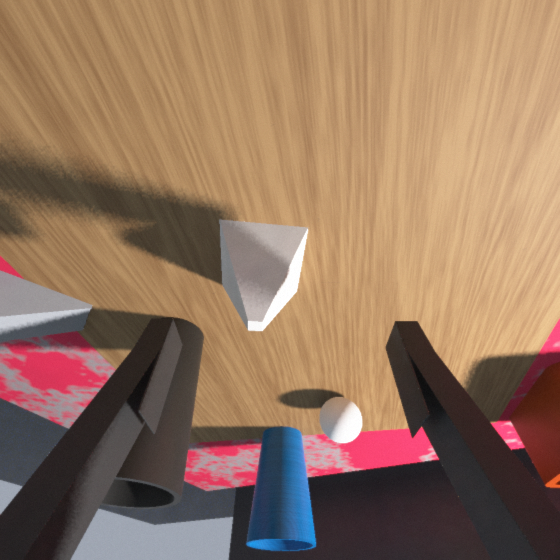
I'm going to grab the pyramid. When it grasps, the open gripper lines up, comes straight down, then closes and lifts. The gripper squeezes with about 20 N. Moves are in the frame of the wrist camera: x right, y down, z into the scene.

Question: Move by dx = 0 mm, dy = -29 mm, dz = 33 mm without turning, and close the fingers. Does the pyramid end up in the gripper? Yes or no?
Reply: Yes

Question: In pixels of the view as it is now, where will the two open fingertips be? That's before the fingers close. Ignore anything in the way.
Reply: (198, 271) and (369, 272)

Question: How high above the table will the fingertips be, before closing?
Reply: 19 mm
